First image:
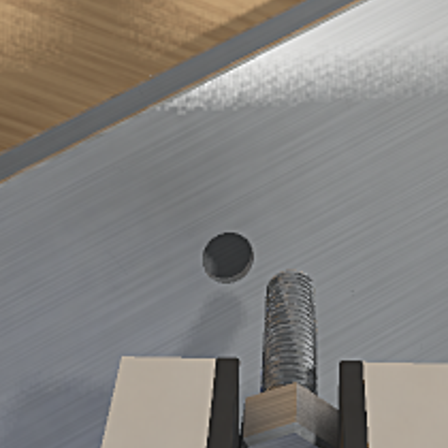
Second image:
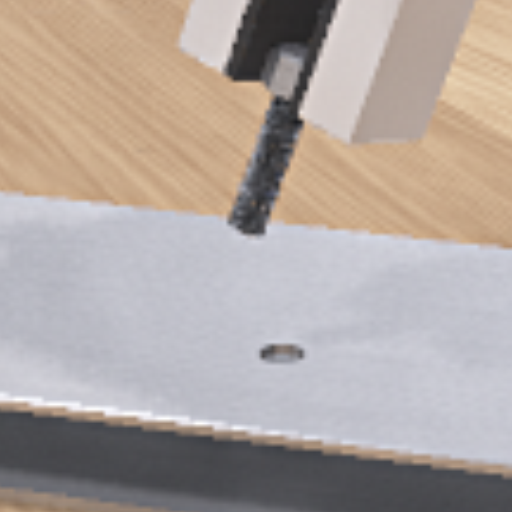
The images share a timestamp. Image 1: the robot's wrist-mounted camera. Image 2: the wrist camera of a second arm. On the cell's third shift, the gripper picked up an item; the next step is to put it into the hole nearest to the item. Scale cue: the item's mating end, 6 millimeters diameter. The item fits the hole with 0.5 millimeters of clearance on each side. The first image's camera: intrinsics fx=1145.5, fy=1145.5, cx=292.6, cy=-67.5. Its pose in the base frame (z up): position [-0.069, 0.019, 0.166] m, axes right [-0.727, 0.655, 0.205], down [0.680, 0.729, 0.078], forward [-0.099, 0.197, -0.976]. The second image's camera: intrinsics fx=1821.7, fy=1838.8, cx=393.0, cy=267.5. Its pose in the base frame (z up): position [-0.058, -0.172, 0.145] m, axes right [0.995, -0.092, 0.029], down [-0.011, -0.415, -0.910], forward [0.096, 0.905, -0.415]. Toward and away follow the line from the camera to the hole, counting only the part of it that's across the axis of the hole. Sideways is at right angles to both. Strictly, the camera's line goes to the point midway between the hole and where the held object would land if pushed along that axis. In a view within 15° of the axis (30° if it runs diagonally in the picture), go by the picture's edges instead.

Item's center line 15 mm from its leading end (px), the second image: [278, 136]
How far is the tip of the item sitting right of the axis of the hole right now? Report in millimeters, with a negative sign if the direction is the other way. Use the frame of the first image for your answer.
5.4
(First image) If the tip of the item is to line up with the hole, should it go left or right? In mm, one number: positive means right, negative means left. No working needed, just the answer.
-5.4
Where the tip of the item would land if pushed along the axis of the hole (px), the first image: [260, 231]
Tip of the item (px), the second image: [245, 228]
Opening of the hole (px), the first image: [228, 258]
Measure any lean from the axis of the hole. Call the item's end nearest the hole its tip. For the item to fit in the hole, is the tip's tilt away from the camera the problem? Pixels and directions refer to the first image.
No
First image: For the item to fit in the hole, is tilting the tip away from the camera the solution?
Yes
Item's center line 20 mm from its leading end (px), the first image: [288, 412]
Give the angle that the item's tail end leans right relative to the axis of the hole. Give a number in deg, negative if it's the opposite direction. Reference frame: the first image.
-17
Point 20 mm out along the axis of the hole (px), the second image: [282, 232]
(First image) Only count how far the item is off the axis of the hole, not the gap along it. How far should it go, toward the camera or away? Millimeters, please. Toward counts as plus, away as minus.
-1.2 mm
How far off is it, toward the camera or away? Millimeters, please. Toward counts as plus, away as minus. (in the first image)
+1.2 mm
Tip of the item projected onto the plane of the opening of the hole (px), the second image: [245, 353]
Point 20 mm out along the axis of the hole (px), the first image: [253, 318]
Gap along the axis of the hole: 20.5 mm
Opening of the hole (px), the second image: [282, 354]
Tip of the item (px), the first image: [291, 289]
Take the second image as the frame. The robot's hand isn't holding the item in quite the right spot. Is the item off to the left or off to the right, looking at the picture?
It's off to the left.
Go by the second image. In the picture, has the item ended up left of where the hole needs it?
Yes
